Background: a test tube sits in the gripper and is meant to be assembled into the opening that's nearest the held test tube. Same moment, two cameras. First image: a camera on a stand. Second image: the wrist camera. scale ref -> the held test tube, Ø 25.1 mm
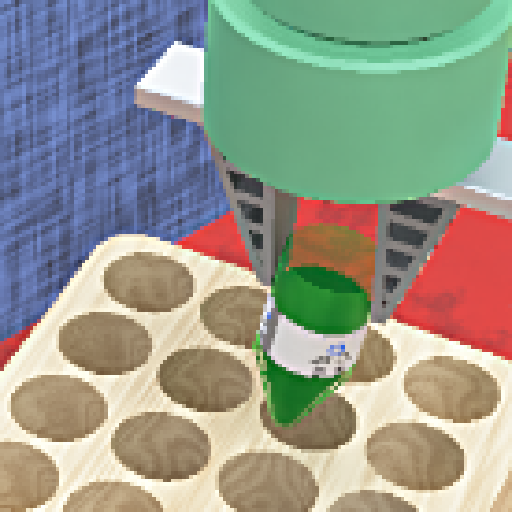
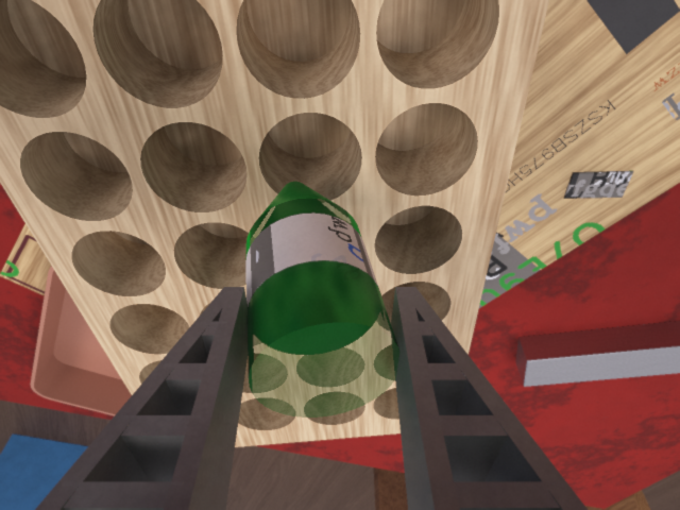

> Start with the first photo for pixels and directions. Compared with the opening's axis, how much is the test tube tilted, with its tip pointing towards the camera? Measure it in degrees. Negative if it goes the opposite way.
-1
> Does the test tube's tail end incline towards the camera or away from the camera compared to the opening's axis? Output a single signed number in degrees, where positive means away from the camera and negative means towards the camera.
-1
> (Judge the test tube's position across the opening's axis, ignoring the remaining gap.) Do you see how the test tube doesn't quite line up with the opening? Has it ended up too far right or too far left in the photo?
It's ended up too far left.
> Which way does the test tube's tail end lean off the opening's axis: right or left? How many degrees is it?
6° right
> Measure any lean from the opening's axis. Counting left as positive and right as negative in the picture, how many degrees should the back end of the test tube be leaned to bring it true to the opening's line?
6°
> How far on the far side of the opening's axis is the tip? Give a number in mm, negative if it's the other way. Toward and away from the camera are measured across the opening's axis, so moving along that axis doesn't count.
-5.5
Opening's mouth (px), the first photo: [309, 417]
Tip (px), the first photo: [283, 419]
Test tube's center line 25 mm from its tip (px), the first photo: [305, 349]
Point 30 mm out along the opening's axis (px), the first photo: [325, 329]
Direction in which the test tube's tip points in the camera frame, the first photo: [-0.12, 0.72, 0.68]
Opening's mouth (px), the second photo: [310, 161]
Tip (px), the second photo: [294, 191]
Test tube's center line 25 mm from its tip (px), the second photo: [305, 253]
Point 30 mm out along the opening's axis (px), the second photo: [314, 236]
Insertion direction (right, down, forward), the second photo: [-0.06, -0.65, 0.76]
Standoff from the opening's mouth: 2.5 mm
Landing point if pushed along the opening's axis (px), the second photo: [294, 186]
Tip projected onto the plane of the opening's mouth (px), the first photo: [282, 426]
